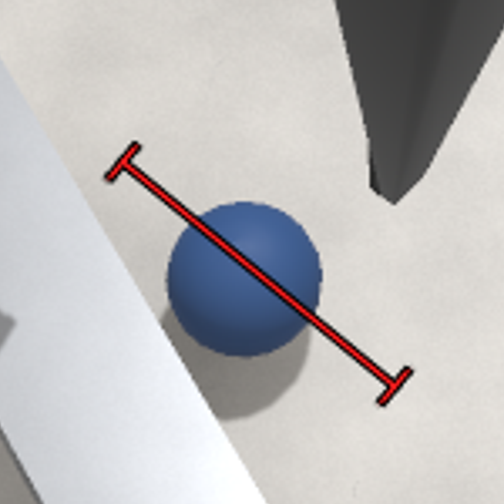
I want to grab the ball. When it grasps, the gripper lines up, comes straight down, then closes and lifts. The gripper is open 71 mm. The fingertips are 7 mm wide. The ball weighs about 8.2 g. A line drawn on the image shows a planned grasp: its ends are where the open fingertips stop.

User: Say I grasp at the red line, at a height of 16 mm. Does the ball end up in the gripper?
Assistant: Yes.
